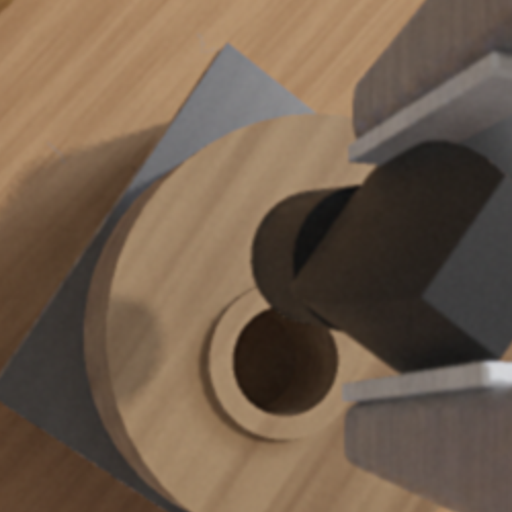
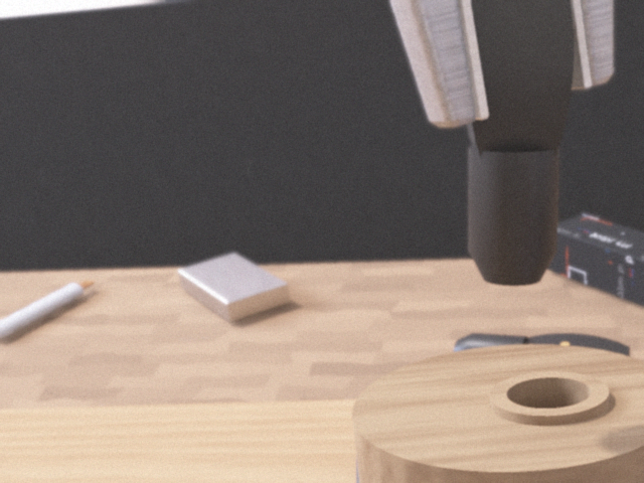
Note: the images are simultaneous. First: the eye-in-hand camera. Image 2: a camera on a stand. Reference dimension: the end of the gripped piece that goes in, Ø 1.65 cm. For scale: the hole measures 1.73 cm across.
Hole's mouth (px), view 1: [286, 361]
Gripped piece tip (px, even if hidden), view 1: [301, 256]
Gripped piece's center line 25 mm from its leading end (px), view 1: [364, 260]
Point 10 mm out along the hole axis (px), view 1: [306, 361]
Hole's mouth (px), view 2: [548, 392]
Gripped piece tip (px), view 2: [511, 279]
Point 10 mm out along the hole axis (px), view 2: [545, 347]
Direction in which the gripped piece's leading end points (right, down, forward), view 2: [0.02, 0.98, 0.20]
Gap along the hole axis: 29.0 mm
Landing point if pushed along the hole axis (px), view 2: [522, 421]
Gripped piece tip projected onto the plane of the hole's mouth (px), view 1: [243, 270]

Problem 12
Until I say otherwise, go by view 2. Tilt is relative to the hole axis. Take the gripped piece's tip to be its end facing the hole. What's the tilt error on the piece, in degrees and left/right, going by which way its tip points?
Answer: 5° left

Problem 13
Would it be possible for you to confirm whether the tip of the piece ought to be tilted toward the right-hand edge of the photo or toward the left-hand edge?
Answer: It ought to be tilted toward the right-hand edge.

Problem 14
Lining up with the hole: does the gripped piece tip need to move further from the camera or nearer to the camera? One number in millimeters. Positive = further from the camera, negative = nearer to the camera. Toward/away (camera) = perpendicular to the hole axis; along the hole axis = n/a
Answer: +14.4

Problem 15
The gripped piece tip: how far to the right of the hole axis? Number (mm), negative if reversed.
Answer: -5.5

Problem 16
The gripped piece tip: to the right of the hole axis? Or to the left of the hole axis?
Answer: Left

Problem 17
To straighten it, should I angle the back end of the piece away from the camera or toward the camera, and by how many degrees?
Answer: Toward the camera, 2 degrees

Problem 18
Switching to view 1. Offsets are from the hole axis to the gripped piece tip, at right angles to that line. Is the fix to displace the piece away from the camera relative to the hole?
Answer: Yes

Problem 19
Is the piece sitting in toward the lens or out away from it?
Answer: in
